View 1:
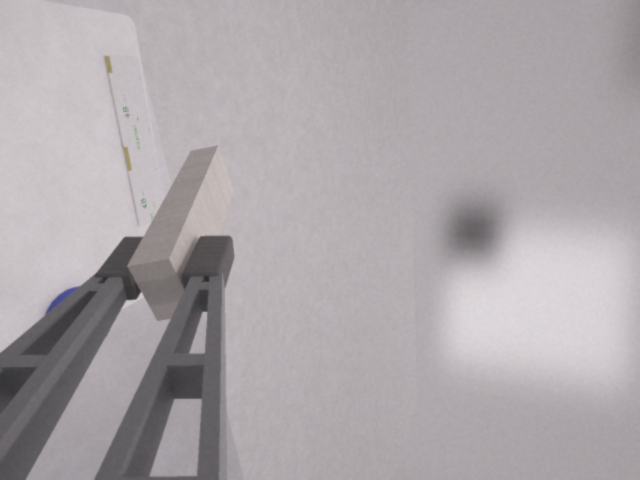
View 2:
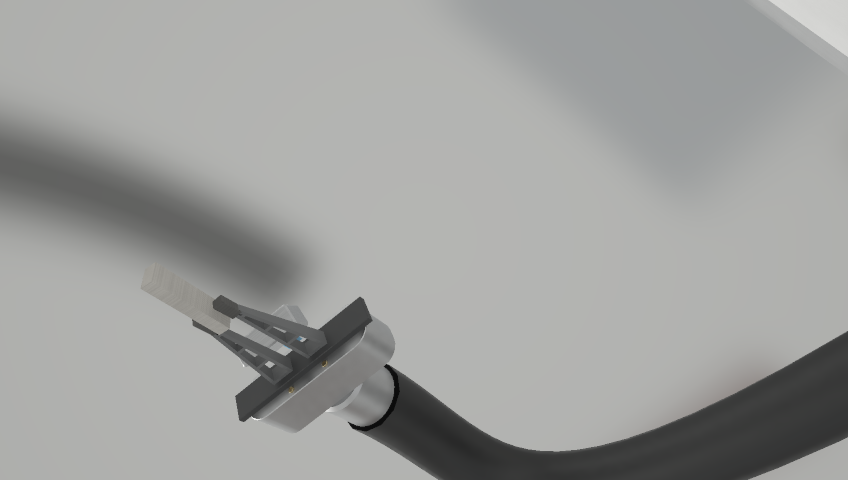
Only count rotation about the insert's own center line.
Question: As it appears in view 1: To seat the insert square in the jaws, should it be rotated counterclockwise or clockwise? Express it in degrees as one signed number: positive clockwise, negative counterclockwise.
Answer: 11
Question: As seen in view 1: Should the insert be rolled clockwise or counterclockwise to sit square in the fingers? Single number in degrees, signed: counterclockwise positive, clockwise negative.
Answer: -11
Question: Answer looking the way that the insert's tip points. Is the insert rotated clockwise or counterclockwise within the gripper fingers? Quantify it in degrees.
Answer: counterclockwise, 11 degrees
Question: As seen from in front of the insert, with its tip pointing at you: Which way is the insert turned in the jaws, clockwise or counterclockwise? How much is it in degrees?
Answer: clockwise, 11 degrees
